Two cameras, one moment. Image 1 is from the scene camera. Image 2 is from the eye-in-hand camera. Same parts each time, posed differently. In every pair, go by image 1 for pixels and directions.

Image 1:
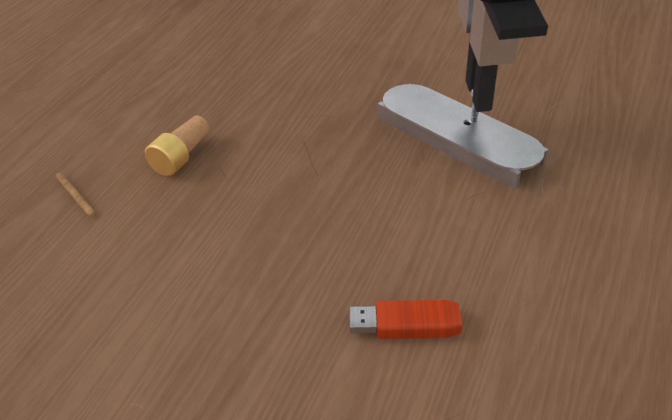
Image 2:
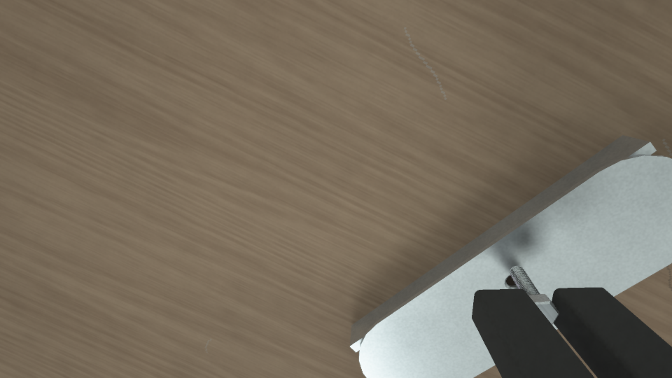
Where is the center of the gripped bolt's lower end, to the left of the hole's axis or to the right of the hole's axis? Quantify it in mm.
3 mm right
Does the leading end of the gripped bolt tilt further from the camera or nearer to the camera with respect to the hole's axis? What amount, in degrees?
6° nearer
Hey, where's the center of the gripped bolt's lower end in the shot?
(473, 121)

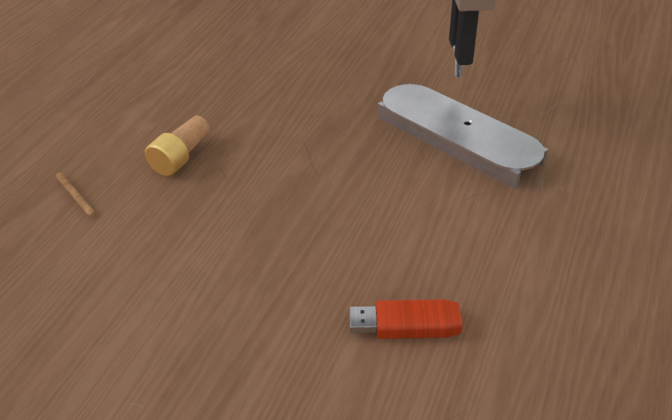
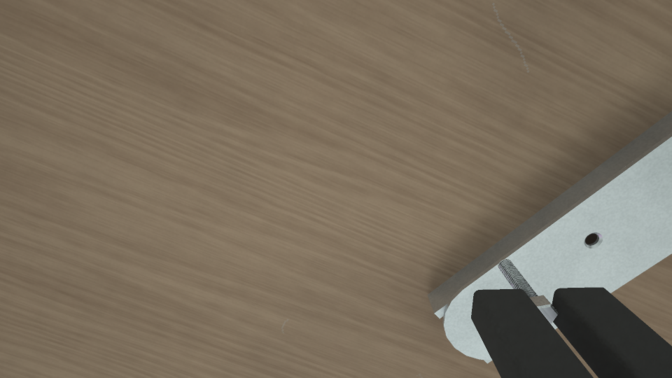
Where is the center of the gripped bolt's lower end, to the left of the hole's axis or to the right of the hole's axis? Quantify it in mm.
8 mm left
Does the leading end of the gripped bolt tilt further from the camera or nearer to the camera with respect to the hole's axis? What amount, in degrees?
2° further
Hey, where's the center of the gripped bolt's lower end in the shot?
(458, 75)
